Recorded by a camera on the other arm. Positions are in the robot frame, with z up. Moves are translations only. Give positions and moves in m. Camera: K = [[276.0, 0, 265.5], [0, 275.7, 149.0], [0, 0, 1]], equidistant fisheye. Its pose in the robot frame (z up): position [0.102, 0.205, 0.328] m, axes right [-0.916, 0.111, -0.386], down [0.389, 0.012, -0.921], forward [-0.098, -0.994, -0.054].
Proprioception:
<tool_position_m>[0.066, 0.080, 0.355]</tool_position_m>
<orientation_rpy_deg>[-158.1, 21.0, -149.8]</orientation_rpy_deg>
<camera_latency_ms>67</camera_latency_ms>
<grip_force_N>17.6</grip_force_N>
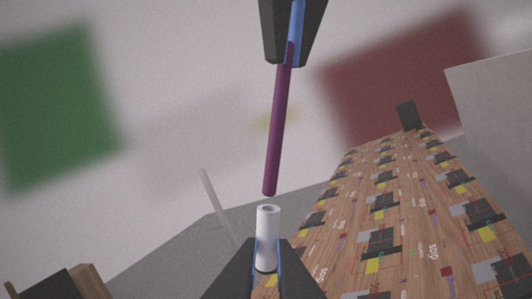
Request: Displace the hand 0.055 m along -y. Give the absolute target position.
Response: [0.066, 0.025, 0.355]
